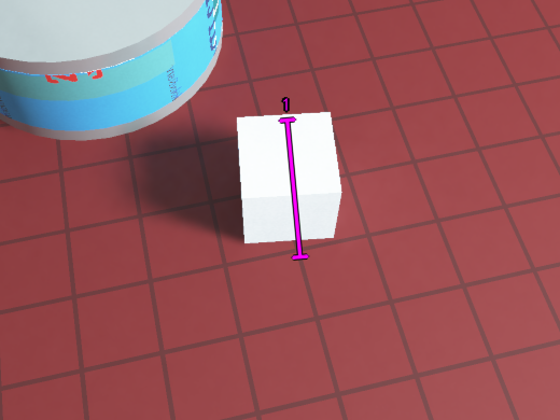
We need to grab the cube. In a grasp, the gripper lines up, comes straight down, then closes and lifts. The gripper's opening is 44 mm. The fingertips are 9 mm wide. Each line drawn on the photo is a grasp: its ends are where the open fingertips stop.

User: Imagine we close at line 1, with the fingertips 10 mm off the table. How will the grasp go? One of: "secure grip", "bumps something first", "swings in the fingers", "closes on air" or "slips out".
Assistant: secure grip
